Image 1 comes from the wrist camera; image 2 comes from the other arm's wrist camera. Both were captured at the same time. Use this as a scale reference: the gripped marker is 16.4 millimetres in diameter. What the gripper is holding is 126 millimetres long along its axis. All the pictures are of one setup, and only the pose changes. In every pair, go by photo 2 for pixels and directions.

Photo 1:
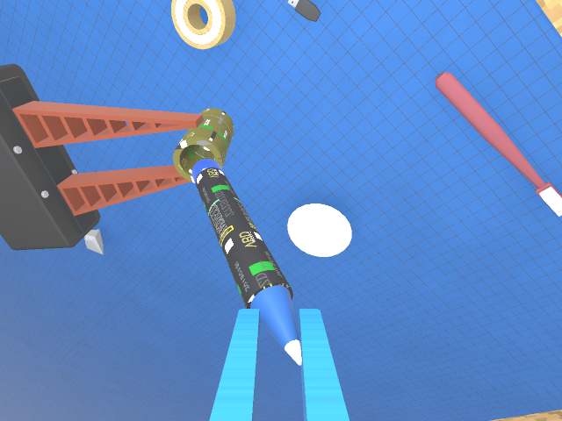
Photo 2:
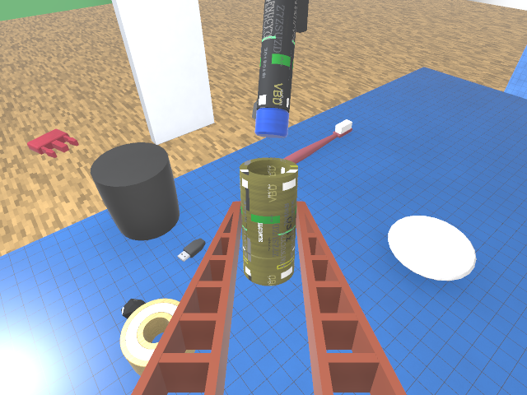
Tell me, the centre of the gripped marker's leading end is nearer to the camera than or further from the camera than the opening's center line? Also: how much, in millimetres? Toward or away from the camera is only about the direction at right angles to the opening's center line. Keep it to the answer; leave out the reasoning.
further, 7 mm
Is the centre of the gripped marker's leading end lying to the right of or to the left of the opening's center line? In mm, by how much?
right, 1 mm

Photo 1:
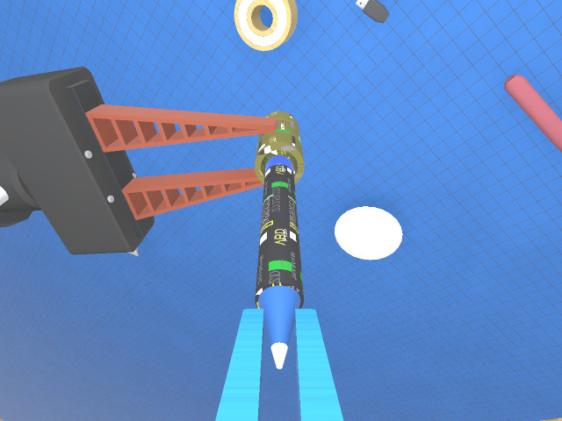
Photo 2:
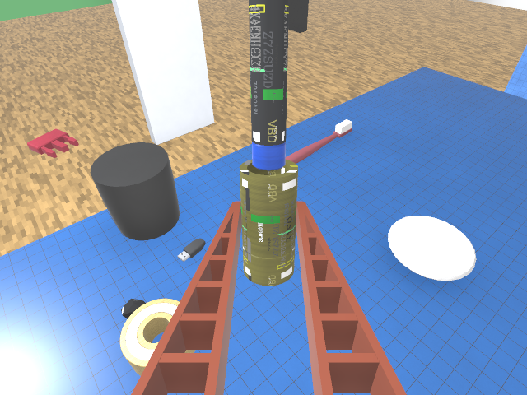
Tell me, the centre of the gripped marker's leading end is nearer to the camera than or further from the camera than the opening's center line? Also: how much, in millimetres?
0 mm
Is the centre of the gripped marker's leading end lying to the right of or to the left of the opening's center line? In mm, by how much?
0 mm
